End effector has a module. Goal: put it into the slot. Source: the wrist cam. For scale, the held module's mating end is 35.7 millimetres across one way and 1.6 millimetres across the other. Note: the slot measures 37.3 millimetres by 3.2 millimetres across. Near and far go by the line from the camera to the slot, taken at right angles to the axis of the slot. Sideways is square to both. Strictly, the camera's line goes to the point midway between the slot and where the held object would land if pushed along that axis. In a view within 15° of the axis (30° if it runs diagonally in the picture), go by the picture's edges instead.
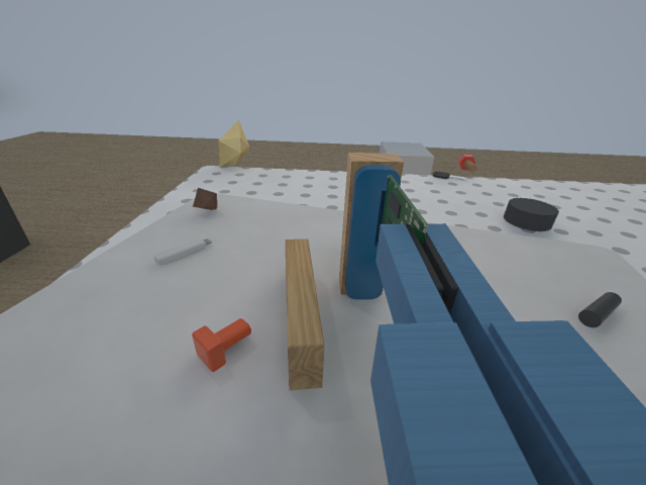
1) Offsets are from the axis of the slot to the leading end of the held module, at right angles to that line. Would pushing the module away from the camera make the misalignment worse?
No

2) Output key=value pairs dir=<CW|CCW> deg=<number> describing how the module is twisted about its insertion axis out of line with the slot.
dir=CCW deg=2

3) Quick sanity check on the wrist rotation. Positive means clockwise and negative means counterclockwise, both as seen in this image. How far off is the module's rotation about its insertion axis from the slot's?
-2°

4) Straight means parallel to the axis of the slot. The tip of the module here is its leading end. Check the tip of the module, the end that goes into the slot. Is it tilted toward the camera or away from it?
Toward the camera
